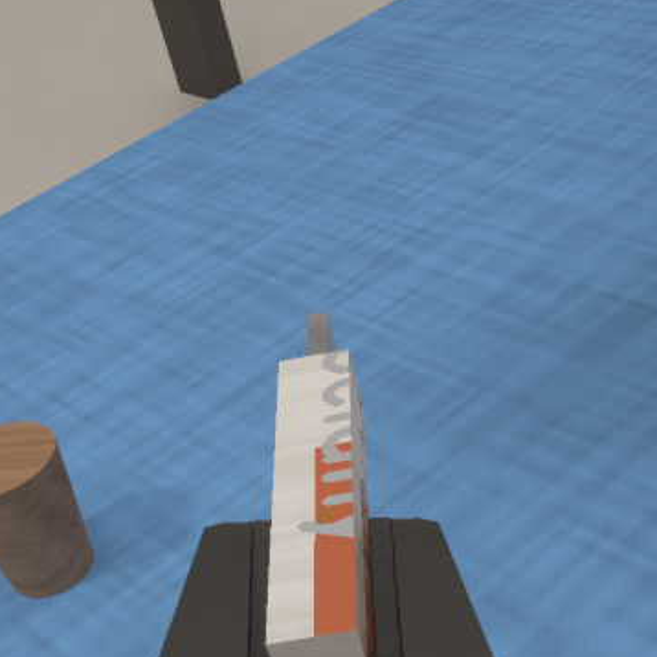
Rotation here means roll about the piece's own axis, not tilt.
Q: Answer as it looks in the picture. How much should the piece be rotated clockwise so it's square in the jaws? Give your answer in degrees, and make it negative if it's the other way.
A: 12
